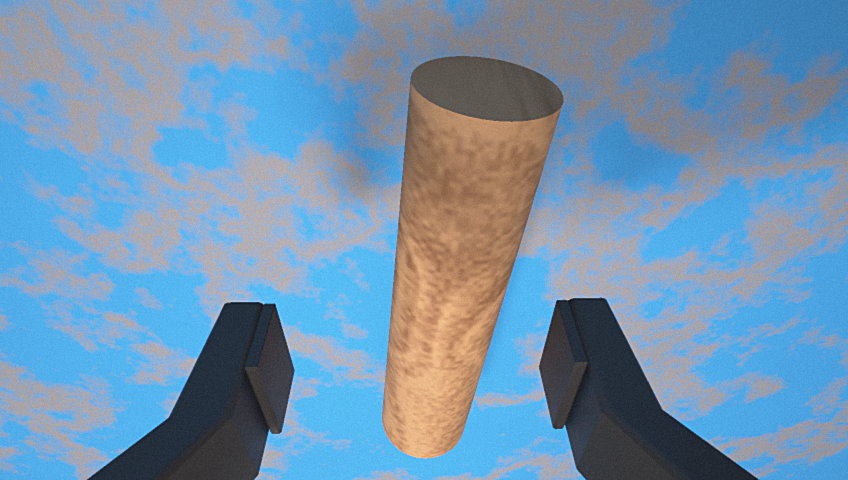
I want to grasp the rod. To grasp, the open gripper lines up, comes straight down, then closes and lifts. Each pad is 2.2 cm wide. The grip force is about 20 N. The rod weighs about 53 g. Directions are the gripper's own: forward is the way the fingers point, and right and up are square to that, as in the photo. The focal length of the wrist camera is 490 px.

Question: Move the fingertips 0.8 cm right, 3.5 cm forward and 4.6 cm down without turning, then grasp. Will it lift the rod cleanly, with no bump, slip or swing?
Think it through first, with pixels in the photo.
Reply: Open fingertips: (357, 338) and (524, 335)
Their height above the table: 0.8 cm
Way in: clear.
The fingers overlap it by 2.2 cm from their tips.
Width at the pads: 3.0 cm
Once gripped, the pads press on it head-on.
Weight: about 53 g
Center of mass: (445, 300), 2.6 cm horizontally from the middle of where it's gripped
The pads can hold that.
Answer: Yes
